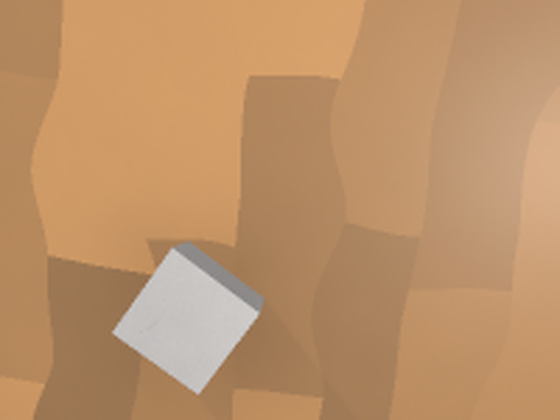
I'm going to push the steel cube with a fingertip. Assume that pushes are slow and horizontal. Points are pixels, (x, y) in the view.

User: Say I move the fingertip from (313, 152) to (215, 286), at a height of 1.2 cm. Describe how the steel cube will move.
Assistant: It slides along with almost no turn.
